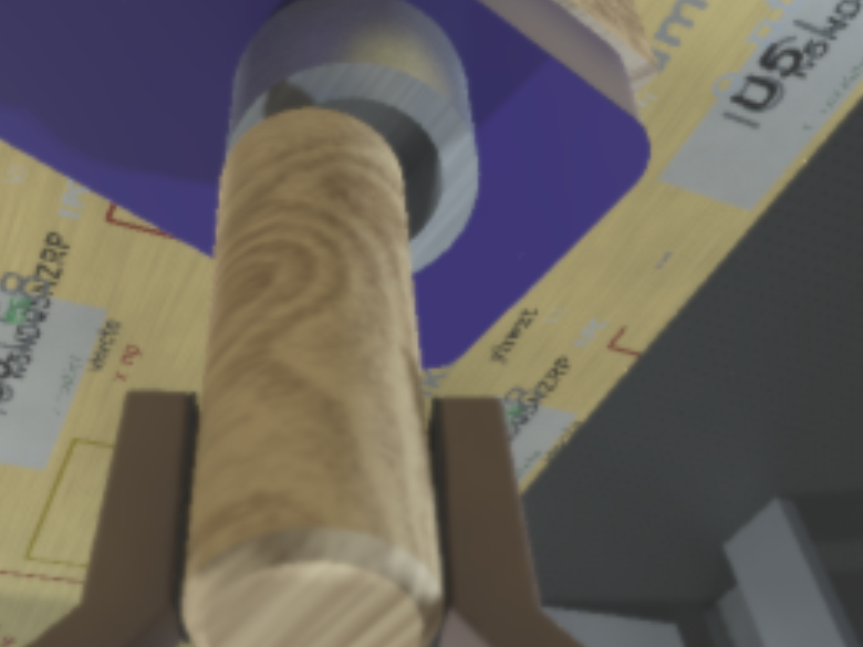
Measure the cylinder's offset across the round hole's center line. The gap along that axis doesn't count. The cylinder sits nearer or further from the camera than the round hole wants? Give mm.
Nearer, 2.2 mm.
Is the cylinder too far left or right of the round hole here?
left
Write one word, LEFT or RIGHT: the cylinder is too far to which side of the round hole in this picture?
LEFT
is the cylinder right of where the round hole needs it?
no
